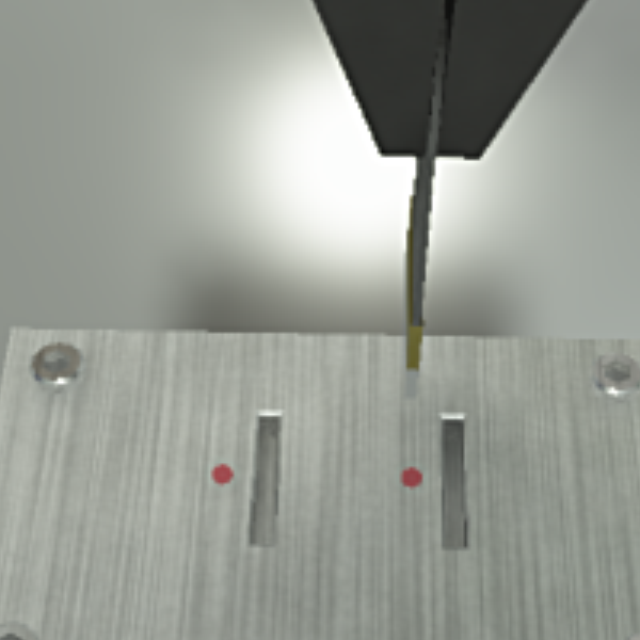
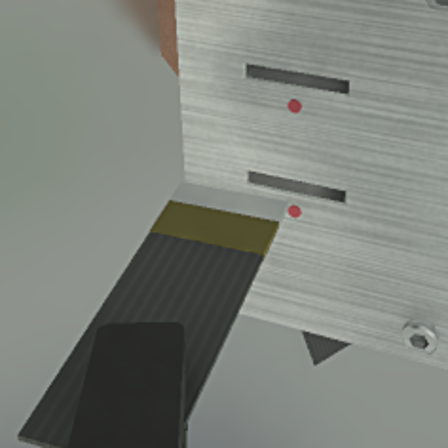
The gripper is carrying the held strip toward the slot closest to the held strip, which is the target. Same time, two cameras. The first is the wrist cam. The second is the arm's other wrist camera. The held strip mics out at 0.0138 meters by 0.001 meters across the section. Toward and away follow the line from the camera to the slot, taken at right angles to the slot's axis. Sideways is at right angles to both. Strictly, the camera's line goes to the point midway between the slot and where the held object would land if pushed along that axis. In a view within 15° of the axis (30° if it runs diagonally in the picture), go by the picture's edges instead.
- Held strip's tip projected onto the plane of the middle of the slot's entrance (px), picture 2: (287, 109)
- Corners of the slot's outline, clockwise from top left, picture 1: (442, 416), (463, 417), (467, 545), (445, 545)
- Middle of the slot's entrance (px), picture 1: (454, 479)
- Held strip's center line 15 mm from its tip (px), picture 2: (189, 273)
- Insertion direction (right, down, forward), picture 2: [0.37, -0.40, 0.84]
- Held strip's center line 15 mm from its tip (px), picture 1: (419, 218)
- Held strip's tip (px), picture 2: (233, 194)
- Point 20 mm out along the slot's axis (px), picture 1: (467, 348)
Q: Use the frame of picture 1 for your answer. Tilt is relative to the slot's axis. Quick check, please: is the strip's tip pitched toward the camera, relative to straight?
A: No
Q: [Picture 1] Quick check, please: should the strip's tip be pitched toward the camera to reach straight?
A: Yes
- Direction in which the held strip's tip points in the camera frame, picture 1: [-0.04, 0.60, 0.80]
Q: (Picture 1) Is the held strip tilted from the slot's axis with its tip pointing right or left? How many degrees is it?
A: 1° left
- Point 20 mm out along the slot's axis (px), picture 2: (243, 159)
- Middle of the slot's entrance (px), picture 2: (295, 79)
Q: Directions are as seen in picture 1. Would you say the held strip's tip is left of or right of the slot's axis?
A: Left
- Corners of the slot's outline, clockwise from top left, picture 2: (244, 64), (347, 82), (347, 95), (244, 77)
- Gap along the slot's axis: 20.7 mm
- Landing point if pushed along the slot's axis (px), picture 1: (402, 468)
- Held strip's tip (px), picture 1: (410, 331)
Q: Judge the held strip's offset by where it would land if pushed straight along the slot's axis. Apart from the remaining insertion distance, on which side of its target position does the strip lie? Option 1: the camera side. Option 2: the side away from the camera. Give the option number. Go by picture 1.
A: 2
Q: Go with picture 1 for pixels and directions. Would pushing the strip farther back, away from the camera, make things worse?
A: Yes
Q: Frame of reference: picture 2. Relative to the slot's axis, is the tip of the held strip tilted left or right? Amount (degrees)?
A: 2° left
